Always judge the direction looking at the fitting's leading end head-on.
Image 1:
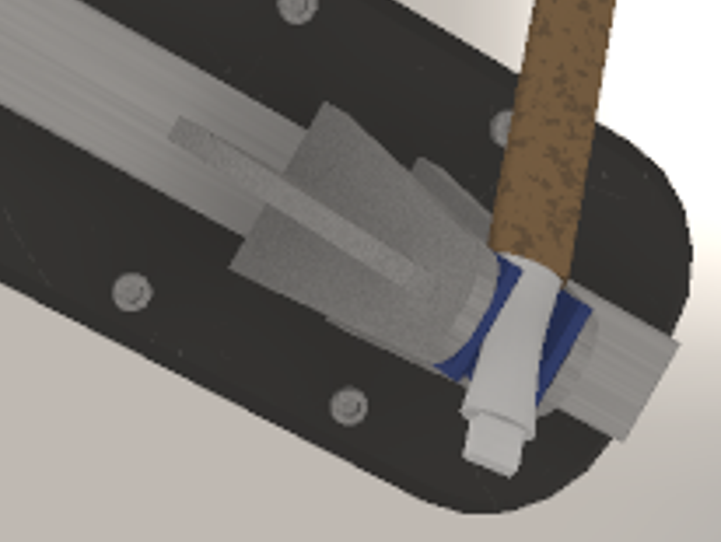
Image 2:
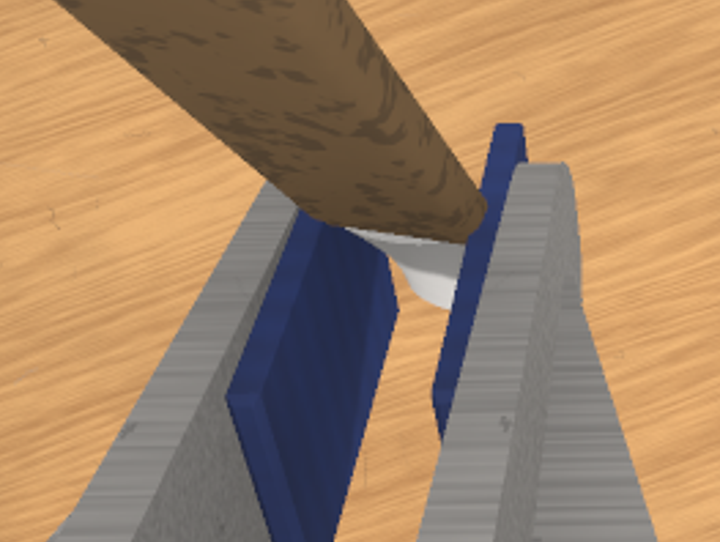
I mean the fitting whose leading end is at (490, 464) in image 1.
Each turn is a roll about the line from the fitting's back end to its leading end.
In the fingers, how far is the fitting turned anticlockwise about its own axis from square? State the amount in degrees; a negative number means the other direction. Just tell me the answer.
+9.8
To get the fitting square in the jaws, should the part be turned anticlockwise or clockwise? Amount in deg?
9.8 degrees clockwise
